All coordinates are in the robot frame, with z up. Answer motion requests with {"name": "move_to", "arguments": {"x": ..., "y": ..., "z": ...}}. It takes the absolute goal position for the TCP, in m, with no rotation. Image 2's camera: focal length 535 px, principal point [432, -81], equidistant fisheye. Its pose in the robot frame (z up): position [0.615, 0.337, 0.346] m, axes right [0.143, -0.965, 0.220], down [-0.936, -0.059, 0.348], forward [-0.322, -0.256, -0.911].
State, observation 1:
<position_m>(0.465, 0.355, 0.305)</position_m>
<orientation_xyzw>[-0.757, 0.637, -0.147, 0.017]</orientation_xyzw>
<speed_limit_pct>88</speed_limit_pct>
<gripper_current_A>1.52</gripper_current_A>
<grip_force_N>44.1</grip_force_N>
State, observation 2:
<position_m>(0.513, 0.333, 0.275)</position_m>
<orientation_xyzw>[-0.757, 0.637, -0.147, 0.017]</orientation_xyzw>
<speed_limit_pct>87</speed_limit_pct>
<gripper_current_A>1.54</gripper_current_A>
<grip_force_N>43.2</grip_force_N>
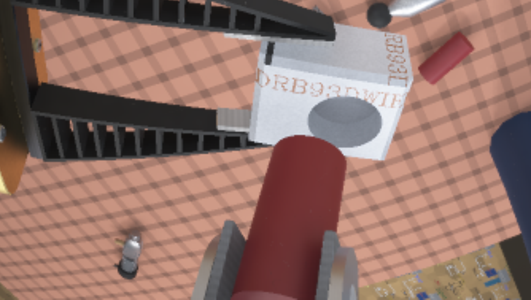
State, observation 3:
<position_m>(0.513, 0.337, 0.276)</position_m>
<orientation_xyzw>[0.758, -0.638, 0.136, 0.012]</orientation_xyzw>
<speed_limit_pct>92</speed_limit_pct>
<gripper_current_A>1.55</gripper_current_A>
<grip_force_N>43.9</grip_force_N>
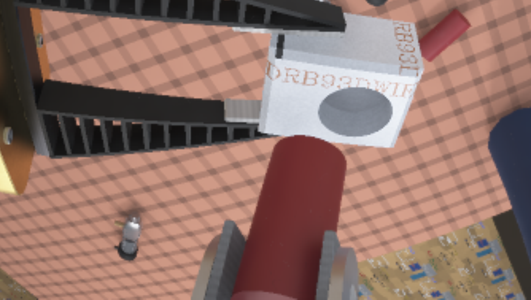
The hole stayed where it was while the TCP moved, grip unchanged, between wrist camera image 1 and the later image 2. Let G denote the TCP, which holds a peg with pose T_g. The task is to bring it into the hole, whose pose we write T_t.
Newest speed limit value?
92%

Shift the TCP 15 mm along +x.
{"name": "move_to", "arguments": {"x": 0.528, "y": 0.337, "z": 0.276}}
